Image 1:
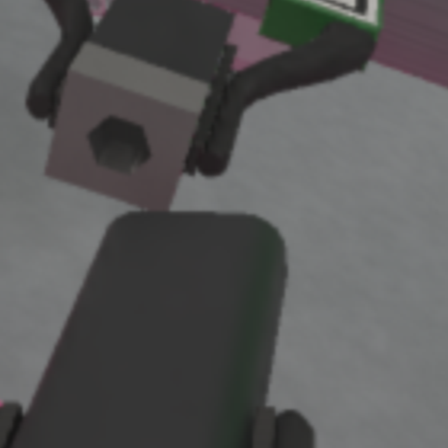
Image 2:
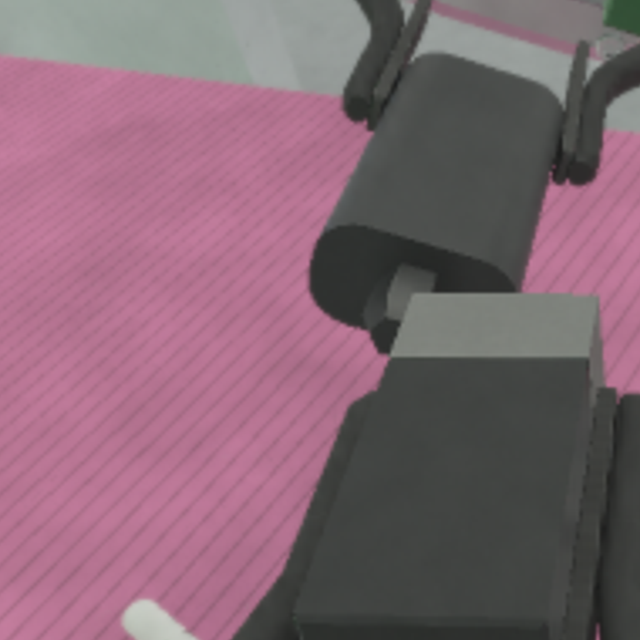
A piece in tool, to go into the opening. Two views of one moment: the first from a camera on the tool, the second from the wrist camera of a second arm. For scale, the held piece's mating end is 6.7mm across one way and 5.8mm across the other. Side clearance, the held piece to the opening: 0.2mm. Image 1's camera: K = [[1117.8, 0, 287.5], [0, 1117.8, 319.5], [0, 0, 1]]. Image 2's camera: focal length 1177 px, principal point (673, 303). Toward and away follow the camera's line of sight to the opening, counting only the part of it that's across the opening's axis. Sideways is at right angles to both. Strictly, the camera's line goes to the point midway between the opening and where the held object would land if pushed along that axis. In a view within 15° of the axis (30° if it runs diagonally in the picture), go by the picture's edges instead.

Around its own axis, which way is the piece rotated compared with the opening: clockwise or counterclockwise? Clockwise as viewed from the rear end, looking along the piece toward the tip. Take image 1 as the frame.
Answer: Counterclockwise

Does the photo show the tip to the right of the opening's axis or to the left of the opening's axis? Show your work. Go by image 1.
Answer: Tip at (205, 227), opening at (119, 145)
Gap along the axis ≈ 6.0 mm
Pushed straight in, it lands at (213, 199)
Its miss has a component of 107.2 px right
Scale that way ≈ 9.35 px/mm
Offset = 107.2 / 9.35 = 11.5 mm
Answer: Right

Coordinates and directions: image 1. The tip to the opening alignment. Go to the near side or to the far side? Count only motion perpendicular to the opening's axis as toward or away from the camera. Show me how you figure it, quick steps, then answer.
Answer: Image 1: tip at (205, 227), opening at (119, 145)
Image 2: tip at (395, 339), opening at (514, 361)
Let g be the gap along the axis, d the offset away from image 1's camera, and s the offset to the right in image 1
s ≈ 11.5 mm
In image 1 it looks 3.7 mm out along the axis: 0.49 g + 0.87 d - 0.08 s = 3.7
In image 2 it looks -0.4 mm out along the axis: 0.65 g - 0.72 d - 0.26 s = -0.4
Solving: g = 6.1 mm, d = 1.9 mm
Answer: Near side

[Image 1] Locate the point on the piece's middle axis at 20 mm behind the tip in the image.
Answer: (172, 339)

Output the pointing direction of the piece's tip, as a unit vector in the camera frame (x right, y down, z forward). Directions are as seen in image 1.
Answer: [0.09, -0.57, 0.82]

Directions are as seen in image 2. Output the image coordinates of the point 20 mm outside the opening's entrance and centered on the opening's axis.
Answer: (547, 224)

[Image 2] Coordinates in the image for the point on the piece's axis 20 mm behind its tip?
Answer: (442, 214)

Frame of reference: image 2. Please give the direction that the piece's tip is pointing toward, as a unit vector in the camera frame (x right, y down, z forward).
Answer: [-0.04, 0.59, -0.81]

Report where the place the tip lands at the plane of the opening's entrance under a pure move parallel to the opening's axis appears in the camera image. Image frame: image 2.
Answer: (378, 385)
